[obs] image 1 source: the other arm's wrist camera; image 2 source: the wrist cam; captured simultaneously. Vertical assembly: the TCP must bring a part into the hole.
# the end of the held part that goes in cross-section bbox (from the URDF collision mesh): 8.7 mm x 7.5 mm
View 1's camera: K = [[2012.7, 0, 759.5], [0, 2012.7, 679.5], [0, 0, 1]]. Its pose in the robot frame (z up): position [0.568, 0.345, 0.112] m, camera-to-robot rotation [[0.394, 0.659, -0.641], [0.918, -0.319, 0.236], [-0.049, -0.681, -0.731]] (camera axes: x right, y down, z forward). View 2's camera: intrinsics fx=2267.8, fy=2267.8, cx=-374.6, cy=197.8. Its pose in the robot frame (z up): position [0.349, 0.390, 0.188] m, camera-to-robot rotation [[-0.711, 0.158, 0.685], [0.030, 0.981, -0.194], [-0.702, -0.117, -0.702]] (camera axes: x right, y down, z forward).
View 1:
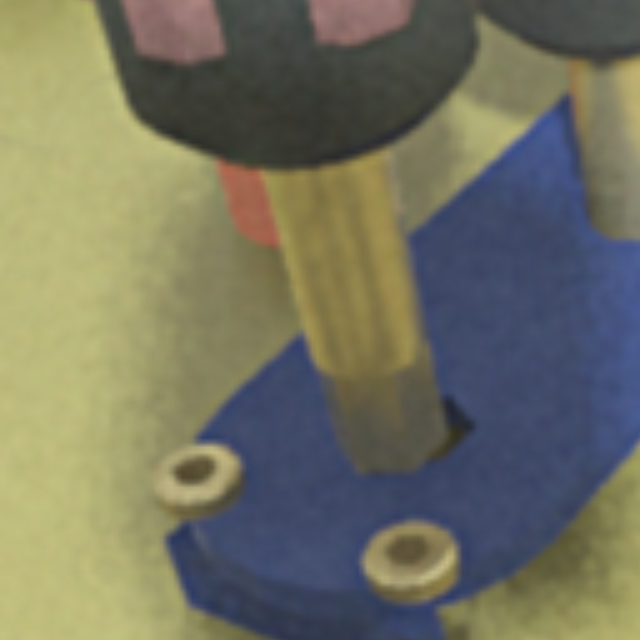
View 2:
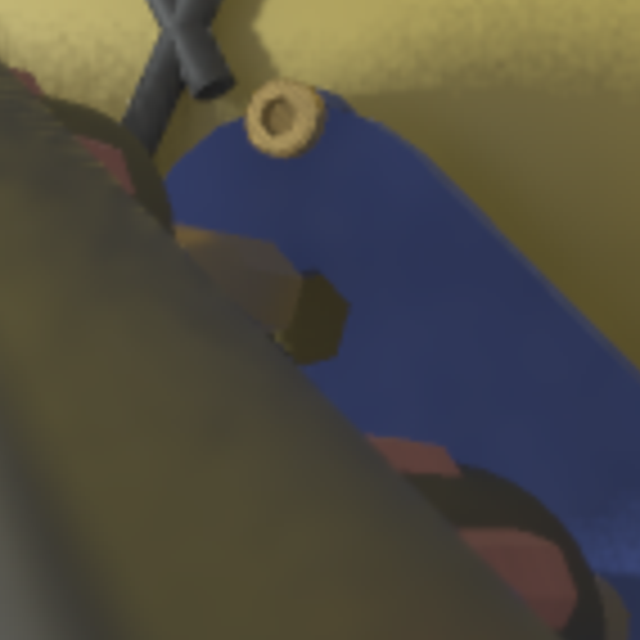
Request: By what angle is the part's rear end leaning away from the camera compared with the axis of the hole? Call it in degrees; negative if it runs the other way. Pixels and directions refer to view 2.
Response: 0
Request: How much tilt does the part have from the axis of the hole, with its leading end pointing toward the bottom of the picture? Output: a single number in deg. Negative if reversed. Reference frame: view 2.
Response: 0
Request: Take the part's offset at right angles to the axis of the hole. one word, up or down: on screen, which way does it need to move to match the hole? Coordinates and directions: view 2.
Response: down
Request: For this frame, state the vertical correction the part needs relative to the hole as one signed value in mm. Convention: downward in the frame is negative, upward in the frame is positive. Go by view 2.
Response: -1.7 mm
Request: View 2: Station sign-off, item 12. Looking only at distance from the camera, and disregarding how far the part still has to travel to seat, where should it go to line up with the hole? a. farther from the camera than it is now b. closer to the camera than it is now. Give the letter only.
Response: b
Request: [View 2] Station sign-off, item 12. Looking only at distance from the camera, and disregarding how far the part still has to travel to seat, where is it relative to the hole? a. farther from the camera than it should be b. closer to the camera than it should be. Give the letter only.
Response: a
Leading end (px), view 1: [394, 445]
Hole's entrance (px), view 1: [418, 429]
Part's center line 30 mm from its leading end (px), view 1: [311, 100]
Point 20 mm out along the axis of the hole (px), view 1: [370, 214]
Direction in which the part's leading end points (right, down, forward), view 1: [0.05, 0.68, 0.73]
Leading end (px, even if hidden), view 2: [261, 291]
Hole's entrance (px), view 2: [302, 318]
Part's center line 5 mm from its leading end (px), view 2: [231, 286]
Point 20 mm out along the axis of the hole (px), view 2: [177, 298]
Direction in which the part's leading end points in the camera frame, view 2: [0.70, 0.12, 0.70]
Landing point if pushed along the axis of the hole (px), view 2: [269, 293]
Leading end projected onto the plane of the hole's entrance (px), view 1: [397, 459]
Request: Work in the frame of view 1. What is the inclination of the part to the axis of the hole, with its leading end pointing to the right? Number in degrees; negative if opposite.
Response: 0
